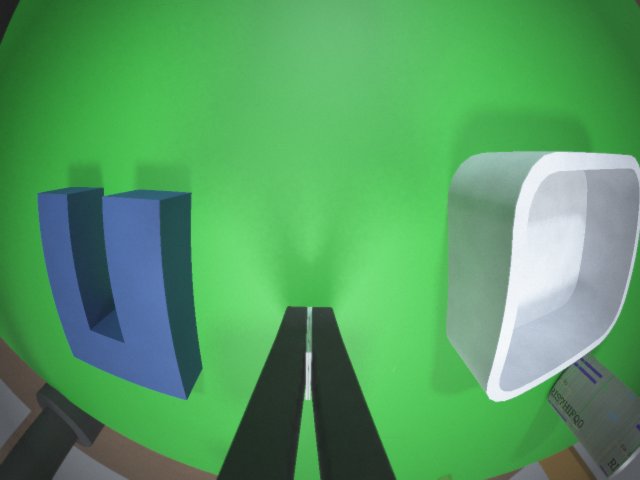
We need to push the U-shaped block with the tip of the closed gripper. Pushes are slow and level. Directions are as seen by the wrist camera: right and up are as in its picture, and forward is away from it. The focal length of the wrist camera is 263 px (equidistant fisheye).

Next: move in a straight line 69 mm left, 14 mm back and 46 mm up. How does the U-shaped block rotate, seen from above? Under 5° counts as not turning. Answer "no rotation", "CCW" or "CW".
CCW
